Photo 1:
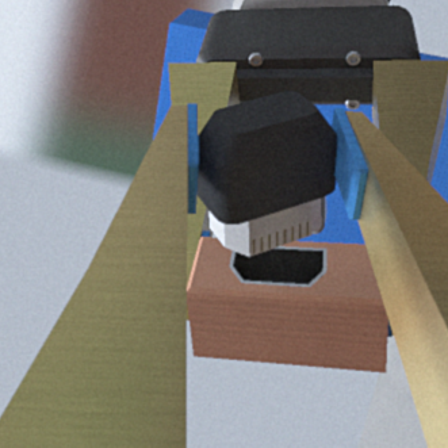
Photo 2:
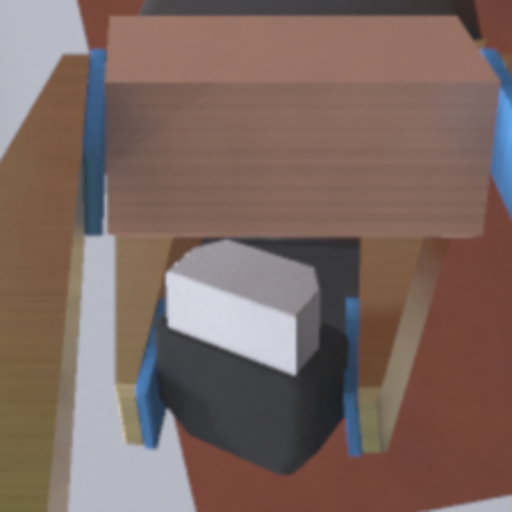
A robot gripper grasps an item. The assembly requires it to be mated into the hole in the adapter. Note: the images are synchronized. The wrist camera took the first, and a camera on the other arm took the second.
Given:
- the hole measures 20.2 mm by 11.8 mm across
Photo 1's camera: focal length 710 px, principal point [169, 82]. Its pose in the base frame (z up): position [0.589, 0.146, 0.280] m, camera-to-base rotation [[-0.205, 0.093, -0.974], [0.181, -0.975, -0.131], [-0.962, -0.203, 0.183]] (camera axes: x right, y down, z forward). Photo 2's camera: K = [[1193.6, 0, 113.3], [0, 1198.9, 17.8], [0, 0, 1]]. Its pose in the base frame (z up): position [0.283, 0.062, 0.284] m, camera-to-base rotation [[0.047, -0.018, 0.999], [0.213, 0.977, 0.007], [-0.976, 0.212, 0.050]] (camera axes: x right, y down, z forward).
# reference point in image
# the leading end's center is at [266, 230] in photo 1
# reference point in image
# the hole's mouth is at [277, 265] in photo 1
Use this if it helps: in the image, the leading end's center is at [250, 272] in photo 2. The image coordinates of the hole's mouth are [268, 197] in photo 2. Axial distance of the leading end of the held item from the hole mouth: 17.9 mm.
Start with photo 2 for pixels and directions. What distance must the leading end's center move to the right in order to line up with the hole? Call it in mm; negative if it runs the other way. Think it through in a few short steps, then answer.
Leading end at [250, 272], hole at [268, 197]
Gap along the axis ≈ 17.9 mm
Pushed straight in, it lands at [254, 155]
Its miss has a component of 15.5 px to the left
Scale that way ≈ 7.91 px/mm
Offset = 15.5 / 7.91 = 2.0 mm
So: 2.0
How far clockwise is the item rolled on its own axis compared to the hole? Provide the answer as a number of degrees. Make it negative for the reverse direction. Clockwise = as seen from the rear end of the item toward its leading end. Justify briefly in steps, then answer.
Across its leading end, its midline runs from [188, 251] to [316, 294]
Matched to the hole, that would run from [177, 274] to [323, 270]
So it's rolled about 34° anticlockwise
So: -34
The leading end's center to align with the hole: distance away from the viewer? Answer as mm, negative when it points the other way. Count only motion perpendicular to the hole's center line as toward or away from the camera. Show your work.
Leading end at [250, 272], hole at [268, 197]
Gap along the axis ≈ 17.9 mm
Pushed straight in, it lands at [254, 155]
Its miss has a component of 41.0 px away from the viewer
Scale that way ≈ 3.82 px/mm
Offset = 41.0 / 3.82 = 10.7 mm
So: -10.7
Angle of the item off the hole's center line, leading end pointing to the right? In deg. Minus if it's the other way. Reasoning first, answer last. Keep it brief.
Leading end at [250, 272]
20 mm back along its center line: [250, 391]
If it were straight, that would be at [245, 392]
The difference has a component of 4.9 px to the right
At about 7.04 px/mm, that's 4.9 / 7.04 = 0.7 mm
Its rear end leans asin(0.7 / 20) = 2° that way, so its leading end points to the left
So: -2
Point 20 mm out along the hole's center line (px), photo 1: [273, 191]
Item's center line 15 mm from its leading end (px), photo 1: [265, 168]
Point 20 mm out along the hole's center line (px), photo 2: [262, 333]
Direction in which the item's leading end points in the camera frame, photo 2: [-0.05, -0.93, -0.37]
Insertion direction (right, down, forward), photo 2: [-0.01, -0.93, -0.36]
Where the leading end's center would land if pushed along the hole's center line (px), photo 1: [270, 298]
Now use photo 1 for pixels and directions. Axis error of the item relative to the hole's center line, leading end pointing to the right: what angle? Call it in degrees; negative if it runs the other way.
-2
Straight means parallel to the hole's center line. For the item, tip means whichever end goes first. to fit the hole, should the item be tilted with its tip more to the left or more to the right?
right
